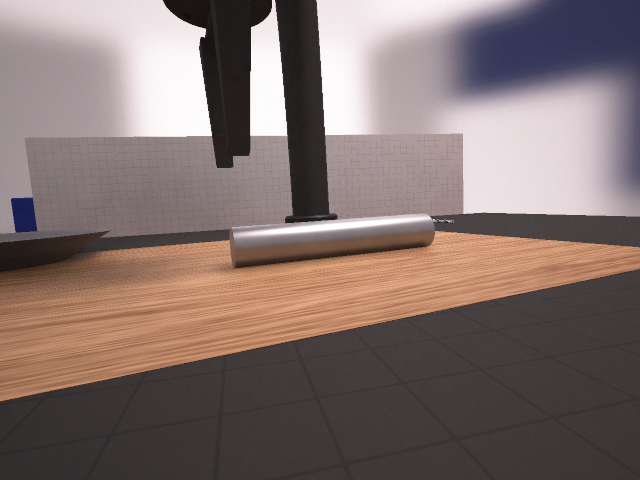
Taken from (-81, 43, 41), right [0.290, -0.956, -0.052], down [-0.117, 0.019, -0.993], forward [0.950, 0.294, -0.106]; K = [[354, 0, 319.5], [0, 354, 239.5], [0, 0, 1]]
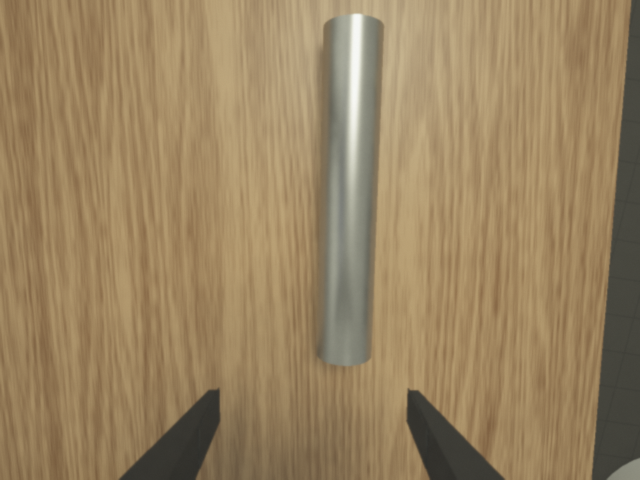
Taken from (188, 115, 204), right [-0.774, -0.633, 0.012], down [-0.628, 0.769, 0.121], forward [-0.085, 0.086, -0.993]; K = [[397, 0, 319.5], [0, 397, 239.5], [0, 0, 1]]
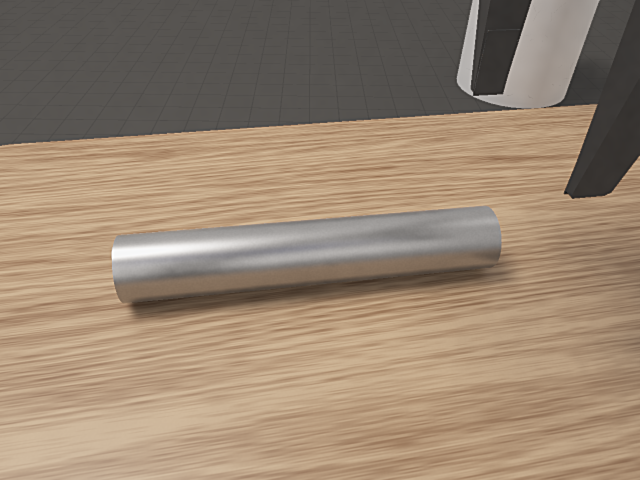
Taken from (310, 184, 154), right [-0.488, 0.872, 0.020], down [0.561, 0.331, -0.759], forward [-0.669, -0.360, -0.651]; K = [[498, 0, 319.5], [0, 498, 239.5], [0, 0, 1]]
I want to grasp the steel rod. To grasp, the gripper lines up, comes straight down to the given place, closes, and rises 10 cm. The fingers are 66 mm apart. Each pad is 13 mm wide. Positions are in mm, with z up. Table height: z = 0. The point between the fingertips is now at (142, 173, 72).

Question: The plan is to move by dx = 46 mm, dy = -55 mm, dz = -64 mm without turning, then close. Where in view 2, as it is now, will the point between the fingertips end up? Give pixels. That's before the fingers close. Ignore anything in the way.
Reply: (312, 197)

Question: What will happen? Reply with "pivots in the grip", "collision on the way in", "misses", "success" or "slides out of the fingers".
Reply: success

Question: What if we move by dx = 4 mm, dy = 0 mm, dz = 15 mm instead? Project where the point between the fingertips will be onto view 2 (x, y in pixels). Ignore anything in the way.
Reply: (303, 421)

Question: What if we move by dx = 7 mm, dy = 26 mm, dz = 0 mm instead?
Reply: (252, 446)
